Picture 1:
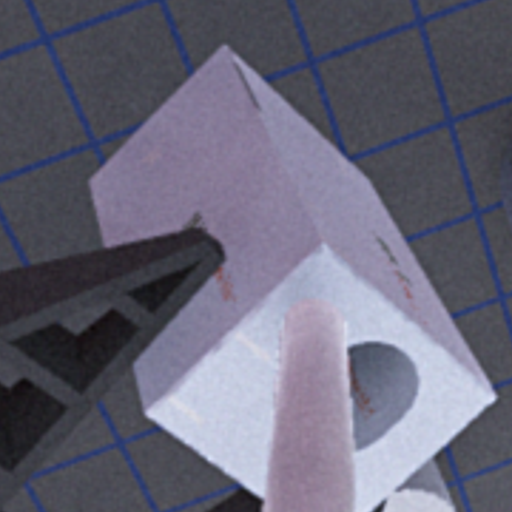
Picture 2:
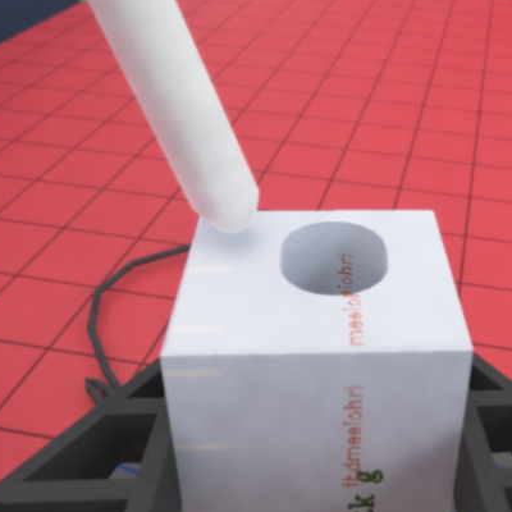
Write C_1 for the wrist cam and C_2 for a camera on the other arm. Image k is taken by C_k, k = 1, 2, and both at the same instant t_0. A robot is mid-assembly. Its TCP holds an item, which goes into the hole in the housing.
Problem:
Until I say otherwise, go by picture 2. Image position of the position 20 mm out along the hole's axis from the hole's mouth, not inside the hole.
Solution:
(335,129)
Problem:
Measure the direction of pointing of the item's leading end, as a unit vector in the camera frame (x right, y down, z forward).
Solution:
[0.29, 0.82, 0.49]
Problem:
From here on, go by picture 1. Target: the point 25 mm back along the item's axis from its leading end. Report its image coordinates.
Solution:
(310,391)
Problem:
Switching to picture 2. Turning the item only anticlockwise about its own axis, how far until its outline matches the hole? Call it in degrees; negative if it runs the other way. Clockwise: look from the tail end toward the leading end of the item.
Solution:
-36
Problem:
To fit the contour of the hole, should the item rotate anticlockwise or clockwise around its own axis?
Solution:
Clockwise
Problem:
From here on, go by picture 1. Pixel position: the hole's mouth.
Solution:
(355,399)
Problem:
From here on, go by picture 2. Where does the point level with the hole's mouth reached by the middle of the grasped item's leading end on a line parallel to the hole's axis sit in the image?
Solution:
(236,241)
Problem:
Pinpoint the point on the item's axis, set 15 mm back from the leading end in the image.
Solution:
(193,131)
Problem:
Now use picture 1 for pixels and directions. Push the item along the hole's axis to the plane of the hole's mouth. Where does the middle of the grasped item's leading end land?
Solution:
(306,322)
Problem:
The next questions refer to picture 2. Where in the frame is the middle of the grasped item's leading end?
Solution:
(235,221)
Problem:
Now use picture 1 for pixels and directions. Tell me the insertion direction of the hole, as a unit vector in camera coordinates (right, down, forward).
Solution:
[-0.27, -0.54, 0.80]
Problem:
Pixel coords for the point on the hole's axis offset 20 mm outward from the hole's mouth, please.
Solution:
(391,478)
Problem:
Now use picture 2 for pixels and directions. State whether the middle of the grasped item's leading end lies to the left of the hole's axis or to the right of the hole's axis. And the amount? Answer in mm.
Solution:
Left, 14.3 mm
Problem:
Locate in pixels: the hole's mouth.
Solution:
(334,255)
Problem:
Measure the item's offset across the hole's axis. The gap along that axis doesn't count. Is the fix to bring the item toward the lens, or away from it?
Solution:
Toward the lens, 4.8 mm.
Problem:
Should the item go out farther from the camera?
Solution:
No
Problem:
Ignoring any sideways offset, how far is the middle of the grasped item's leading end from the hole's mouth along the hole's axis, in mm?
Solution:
3.5 mm
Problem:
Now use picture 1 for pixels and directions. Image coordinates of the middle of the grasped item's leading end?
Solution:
(311,335)
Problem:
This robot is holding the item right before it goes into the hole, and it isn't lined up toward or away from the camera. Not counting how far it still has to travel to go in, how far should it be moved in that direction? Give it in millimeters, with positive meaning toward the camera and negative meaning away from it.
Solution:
-14.9 mm
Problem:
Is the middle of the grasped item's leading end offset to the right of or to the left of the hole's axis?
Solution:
Left
